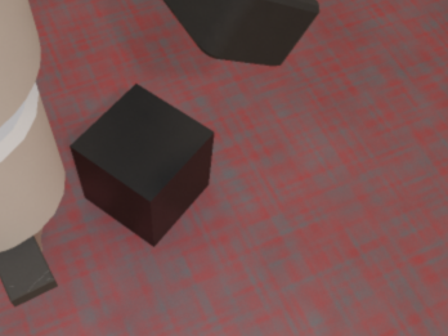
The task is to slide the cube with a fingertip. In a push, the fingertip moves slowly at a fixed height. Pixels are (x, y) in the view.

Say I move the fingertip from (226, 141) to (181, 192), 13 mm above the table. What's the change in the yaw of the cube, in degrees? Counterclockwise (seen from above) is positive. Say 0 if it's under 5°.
-40
